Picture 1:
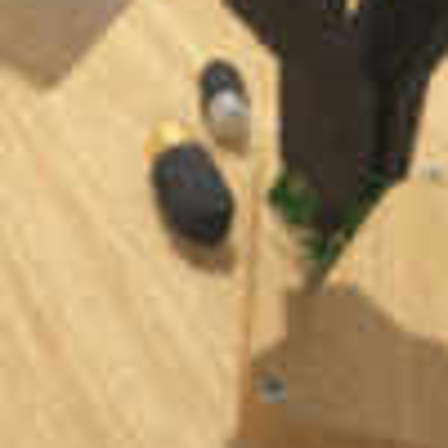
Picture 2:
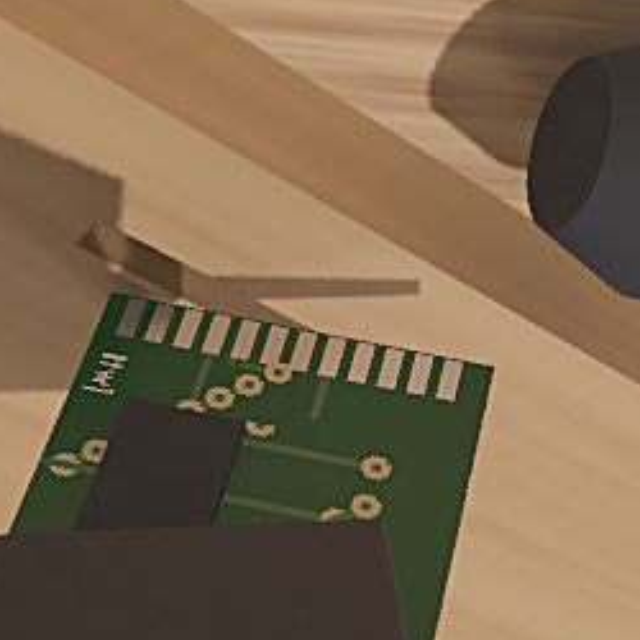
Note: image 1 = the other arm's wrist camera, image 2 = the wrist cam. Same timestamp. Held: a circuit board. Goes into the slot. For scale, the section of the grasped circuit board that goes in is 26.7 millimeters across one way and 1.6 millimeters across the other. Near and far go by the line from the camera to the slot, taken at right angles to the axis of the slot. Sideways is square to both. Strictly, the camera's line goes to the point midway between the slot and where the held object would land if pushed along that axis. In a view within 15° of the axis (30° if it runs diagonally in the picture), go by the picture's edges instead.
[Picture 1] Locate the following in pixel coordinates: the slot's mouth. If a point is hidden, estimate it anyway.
(304, 259)
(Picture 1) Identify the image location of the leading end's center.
(292, 240)
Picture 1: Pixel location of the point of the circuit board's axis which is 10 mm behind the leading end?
(309, 215)
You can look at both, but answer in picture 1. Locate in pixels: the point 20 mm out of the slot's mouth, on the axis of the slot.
(328, 191)
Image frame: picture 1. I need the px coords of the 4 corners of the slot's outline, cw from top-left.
(298, 228), (309, 231), (309, 293), (298, 290)
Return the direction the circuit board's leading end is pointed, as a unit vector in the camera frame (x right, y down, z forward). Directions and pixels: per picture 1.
[-0.22, 0.61, 0.76]
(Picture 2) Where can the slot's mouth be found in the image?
(251, 319)
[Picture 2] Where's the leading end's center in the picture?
(301, 334)
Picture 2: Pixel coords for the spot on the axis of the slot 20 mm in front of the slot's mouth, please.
(265, 556)
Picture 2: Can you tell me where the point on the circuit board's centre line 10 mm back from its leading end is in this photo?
(266, 443)
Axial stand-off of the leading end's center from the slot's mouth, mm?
4.0 mm
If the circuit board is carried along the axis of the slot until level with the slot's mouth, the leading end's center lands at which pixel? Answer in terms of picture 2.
(297, 291)
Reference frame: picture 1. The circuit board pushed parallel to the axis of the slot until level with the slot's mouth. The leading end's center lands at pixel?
(287, 254)
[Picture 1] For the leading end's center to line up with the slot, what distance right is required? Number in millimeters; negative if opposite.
4.3
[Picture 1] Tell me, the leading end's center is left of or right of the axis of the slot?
Left
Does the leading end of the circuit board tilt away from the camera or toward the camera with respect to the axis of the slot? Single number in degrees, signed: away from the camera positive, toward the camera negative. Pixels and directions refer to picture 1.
13.7
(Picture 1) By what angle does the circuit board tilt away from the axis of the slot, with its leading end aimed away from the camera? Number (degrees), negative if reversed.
13.7
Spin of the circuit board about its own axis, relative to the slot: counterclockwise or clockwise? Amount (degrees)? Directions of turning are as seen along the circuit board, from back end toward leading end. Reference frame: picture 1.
38.9 deg counterclockwise
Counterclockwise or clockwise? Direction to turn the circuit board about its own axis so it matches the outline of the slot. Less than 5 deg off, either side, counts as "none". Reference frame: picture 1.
Clockwise
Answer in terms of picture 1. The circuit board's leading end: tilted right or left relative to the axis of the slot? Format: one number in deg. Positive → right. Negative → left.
-10.3
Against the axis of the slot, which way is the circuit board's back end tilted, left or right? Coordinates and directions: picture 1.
Right
